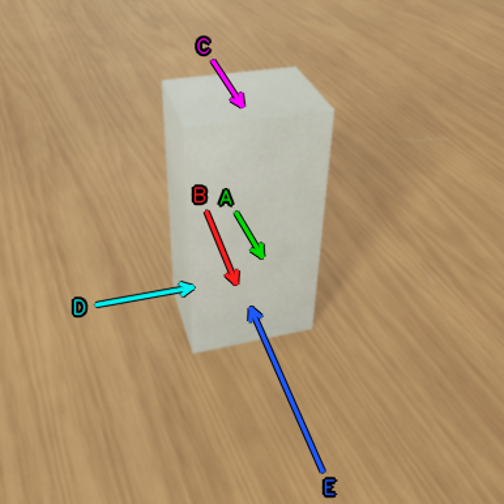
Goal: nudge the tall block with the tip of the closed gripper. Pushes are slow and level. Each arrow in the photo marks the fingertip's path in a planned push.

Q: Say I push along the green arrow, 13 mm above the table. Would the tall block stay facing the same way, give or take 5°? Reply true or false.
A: false
